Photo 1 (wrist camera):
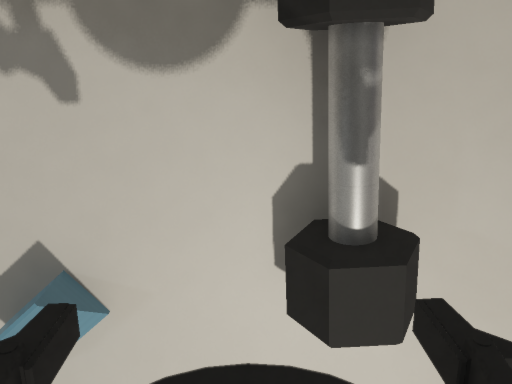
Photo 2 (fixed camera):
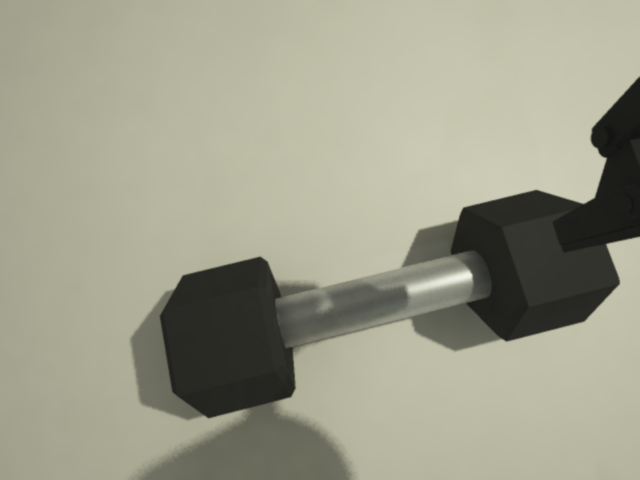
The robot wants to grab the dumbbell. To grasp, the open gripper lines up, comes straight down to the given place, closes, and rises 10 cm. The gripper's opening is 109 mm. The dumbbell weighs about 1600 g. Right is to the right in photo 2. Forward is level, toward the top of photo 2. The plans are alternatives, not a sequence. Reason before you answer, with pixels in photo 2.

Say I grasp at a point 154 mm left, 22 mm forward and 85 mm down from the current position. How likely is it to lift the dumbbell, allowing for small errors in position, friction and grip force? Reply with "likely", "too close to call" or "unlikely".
Open fingertips: (165, 232) and (194, 455)
Their height above the table: 25 mm
Way in: clear.
The fingers overlap it by 32 mm from their tips.
They only catch its edge, so the first finger pushes it aside.
Answer: unlikely

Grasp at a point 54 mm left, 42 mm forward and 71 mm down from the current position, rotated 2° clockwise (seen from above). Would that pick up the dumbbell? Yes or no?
Open fingertips: (365, 184) and (408, 419)
Their height above the table: 39 mm
Way in: clear.
The fingers overlap it by 2 mm from their tips.
They meet a corner or a slope.
That's too steep for friction to hold.
Answer: No
